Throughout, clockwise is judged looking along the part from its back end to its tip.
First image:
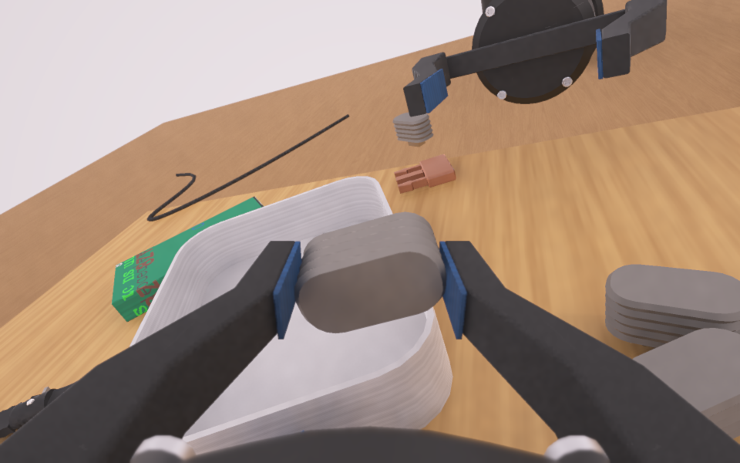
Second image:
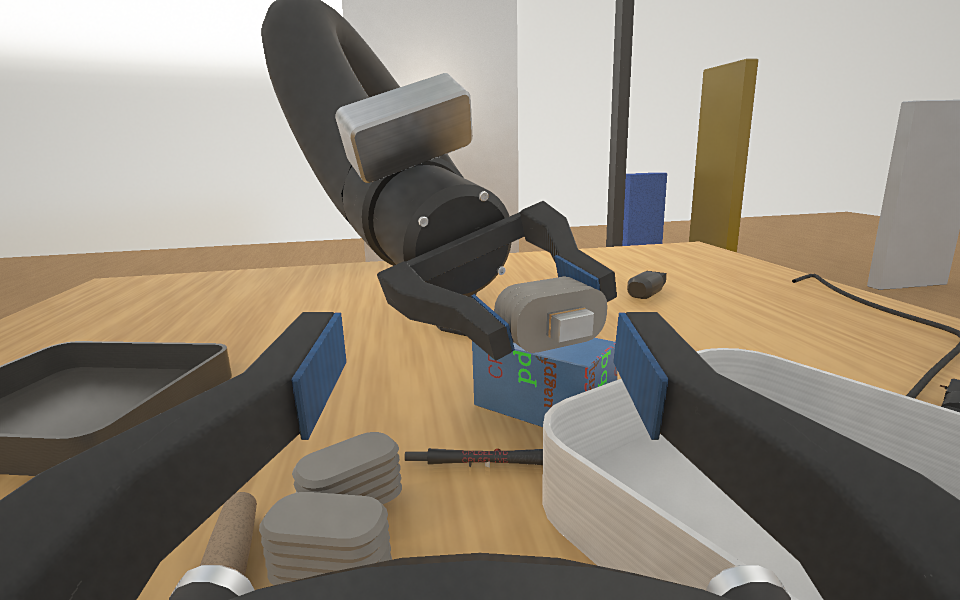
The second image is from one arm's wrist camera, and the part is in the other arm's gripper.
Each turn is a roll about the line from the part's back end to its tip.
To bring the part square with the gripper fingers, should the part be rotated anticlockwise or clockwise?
Clockwise
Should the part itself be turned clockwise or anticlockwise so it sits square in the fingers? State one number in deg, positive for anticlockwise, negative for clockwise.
-17
